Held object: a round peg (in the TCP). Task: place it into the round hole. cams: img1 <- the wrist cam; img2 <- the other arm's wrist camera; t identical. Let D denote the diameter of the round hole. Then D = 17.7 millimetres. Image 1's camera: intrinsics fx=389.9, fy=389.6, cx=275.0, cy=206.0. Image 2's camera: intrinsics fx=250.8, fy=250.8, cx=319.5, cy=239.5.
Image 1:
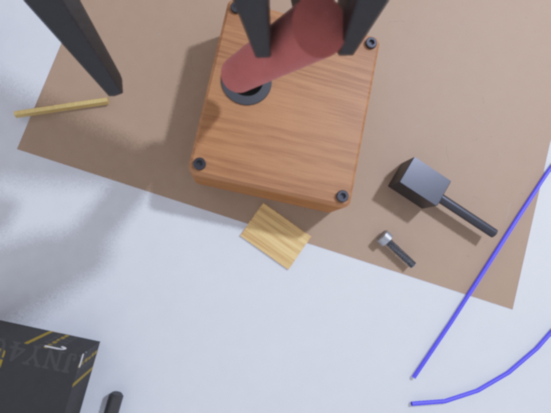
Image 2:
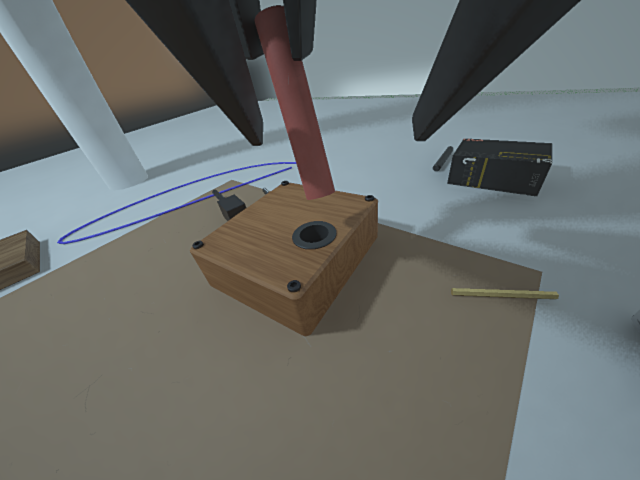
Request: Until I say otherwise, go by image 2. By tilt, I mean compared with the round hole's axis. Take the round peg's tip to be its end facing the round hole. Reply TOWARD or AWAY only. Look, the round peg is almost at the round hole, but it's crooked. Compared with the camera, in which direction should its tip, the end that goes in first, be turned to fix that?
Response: AWAY
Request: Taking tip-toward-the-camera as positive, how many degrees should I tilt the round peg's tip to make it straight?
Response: -20 degrees
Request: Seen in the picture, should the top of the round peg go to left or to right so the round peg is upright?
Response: right
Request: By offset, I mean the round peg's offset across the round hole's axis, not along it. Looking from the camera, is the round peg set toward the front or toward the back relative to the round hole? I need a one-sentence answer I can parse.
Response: It is set toward the back.
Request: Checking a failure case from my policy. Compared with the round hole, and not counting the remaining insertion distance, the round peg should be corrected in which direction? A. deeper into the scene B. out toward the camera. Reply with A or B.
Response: B
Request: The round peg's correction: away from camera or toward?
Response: Toward the camera.
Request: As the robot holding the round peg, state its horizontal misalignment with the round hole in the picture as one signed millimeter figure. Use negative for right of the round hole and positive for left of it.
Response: -7.5 mm
